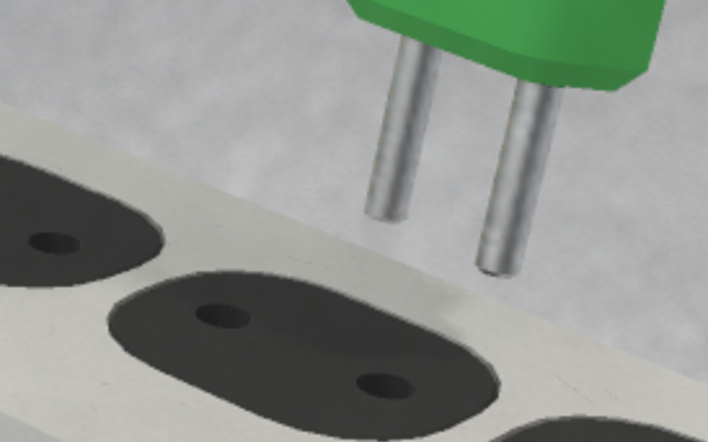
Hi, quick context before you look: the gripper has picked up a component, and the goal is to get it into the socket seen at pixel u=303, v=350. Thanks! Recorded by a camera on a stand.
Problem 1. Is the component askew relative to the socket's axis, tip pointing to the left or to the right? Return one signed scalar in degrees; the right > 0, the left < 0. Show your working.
Tip at [438, 245]
20 mm back along its center line: [486, 33]
If it were straight, that would be at [477, 39]
The difference has a component of 8.7 px to the right
At about 10.85 px/mm, that's 8.7 / 10.85 = 0.8 mm
Its back end leans asin(0.8 / 20) = 2° that way, so its tip points to the left
Final answer: -2
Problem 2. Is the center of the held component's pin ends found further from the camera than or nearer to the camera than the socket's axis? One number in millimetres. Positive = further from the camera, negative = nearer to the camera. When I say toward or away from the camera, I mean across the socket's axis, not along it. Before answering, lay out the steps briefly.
Tip at [438, 245], socket at [303, 350]
Gap along the axis ≈ 7.3 mm
Pushed straight in, it lands at [424, 315]
Its miss has a component of 54.2 px further from the camera
Scale that way ≈ 4.14 px/mm
Offset = 54.2 / 4.14 = 13.1 mm
Final answer: 13.1
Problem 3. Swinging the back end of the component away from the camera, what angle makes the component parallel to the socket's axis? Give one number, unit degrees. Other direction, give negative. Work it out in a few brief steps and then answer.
If it were straight, the component would be seen about 69° from end-on
It's seen about 79° from end-on
Its back end leans 79 - 69 = 10° further from the camera, so its tip points nearer to the camera
Final answer: -10
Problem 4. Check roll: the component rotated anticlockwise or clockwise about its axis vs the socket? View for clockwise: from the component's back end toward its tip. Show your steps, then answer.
Across its tip, its midline runs from [420, 244] to [455, 246]
Matched to the socket, that would run from [426, 246] to [449, 244]
So it's rolled about 23° clockwise
Final answer: clockwise
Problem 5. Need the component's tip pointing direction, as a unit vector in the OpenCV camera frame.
[-0.18, 0.90, 0.41]
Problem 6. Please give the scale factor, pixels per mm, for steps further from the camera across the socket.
4.3
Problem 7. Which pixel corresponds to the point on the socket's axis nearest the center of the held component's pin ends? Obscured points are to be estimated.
[314, 277]
